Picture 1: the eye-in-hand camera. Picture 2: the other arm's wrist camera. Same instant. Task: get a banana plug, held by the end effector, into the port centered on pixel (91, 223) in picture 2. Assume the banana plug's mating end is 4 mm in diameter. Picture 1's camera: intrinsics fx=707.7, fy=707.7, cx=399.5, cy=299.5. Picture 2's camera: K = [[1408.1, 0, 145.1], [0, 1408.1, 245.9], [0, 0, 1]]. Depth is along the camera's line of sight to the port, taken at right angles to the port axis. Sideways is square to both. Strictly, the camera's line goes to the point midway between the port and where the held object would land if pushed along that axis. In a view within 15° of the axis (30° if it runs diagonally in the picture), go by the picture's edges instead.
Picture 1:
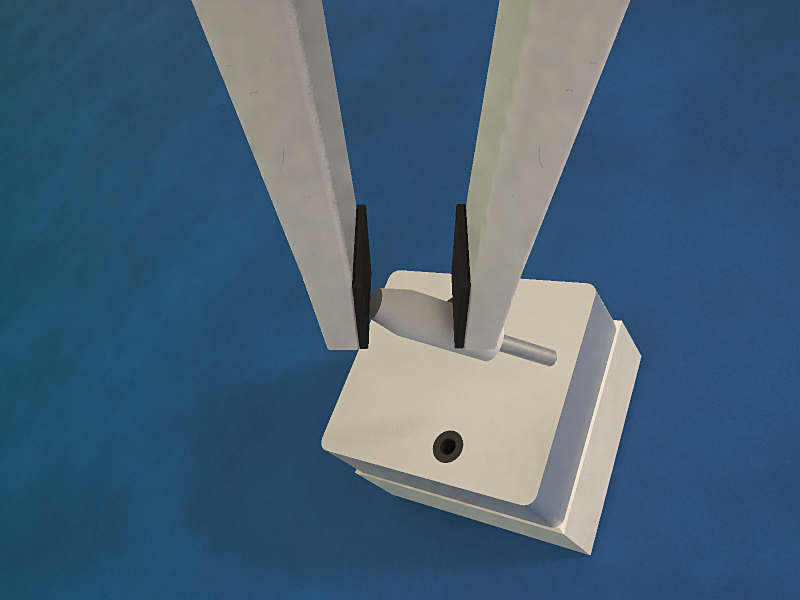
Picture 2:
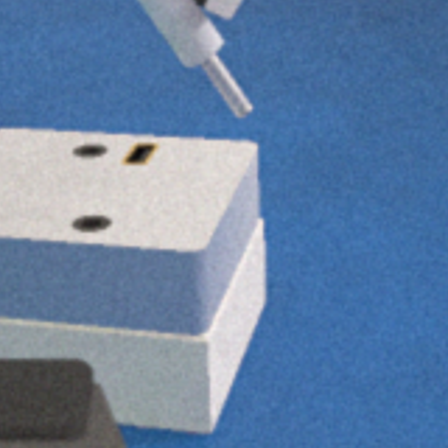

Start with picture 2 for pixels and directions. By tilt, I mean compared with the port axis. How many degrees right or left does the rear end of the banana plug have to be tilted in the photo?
31° right.
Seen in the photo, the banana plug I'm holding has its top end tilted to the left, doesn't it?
Yes
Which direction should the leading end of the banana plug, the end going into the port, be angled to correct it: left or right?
left
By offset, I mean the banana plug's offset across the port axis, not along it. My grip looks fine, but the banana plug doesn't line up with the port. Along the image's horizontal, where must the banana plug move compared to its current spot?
To the left of it.
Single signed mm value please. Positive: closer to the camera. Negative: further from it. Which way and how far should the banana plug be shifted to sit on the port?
12.1
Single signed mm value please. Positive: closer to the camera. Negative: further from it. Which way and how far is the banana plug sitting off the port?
-12.1
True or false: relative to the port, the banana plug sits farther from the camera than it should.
True
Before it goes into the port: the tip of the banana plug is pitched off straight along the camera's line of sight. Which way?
Away from the lens
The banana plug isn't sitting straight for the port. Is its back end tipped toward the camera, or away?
Toward
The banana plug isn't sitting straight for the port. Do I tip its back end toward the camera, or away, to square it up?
Away
